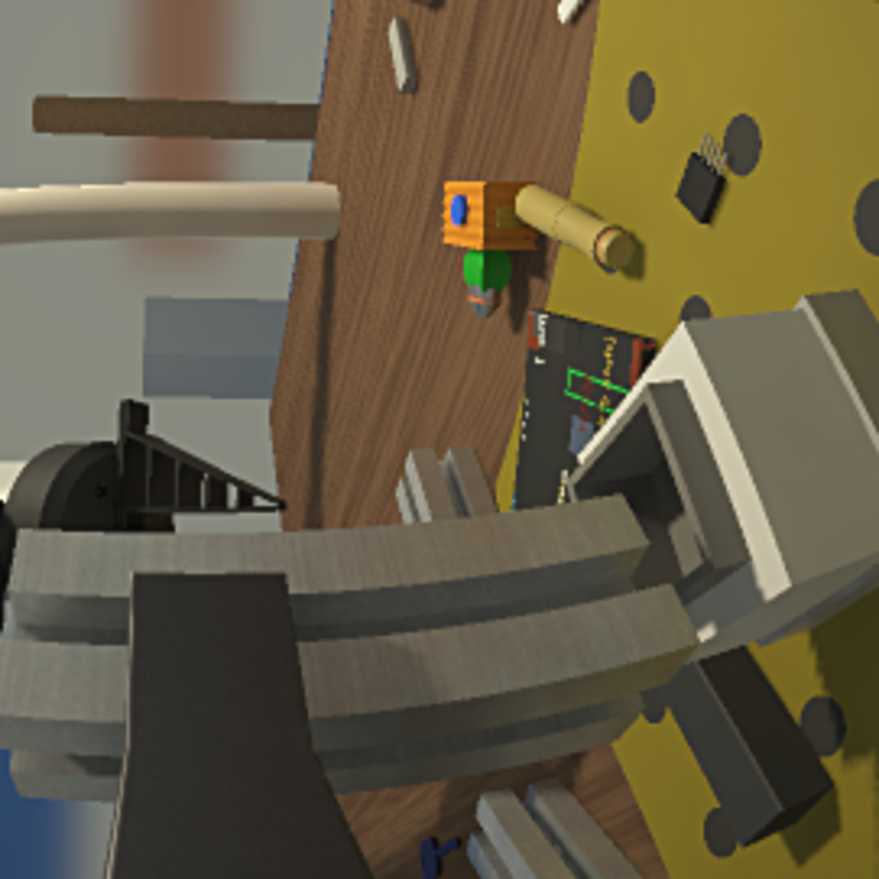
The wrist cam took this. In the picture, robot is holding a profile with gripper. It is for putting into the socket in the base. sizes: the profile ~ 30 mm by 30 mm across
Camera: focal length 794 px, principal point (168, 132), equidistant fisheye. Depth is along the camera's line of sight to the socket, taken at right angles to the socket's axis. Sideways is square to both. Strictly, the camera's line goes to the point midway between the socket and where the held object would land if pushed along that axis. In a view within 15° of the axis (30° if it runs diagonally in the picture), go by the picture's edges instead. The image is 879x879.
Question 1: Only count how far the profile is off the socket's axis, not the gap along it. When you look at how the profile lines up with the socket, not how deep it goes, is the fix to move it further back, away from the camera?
Yes
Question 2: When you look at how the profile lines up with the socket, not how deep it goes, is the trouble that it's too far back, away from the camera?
No
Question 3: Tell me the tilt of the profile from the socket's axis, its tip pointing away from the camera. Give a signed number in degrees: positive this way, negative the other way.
-1
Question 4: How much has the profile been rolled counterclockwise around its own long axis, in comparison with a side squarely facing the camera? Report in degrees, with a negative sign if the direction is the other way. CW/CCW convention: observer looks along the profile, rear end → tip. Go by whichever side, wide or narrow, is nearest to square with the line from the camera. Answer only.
29
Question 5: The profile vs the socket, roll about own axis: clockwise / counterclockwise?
Counterclockwise
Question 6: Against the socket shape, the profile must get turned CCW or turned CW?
CW
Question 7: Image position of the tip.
(623, 621)
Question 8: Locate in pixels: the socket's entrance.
(630, 520)
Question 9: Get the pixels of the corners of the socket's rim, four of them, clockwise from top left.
(645, 400), (702, 563), (610, 628), (572, 485)
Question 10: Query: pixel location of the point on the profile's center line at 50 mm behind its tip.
(314, 670)
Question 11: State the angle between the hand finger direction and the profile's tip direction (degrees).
90 degrees
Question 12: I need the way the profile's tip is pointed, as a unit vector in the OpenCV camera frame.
[1.00, 0.01, 0.01]
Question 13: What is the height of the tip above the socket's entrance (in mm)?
11.5 mm
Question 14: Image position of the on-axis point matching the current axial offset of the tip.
(577, 529)
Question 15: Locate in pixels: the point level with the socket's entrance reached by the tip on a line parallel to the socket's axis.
(679, 607)
